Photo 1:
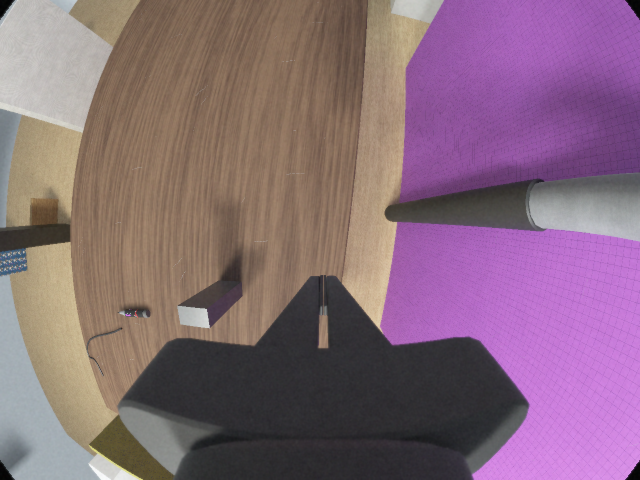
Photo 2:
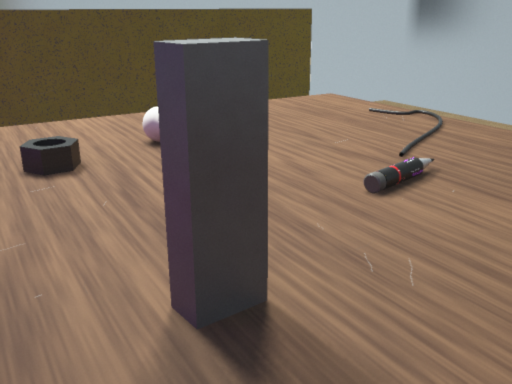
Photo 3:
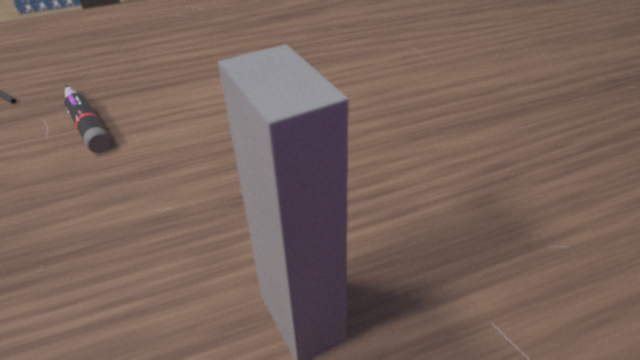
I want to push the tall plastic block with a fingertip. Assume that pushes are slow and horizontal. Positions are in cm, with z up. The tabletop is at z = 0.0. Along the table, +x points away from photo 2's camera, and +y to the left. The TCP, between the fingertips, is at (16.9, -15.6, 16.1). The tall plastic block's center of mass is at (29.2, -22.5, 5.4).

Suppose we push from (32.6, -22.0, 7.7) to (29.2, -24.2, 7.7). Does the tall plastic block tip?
Yes
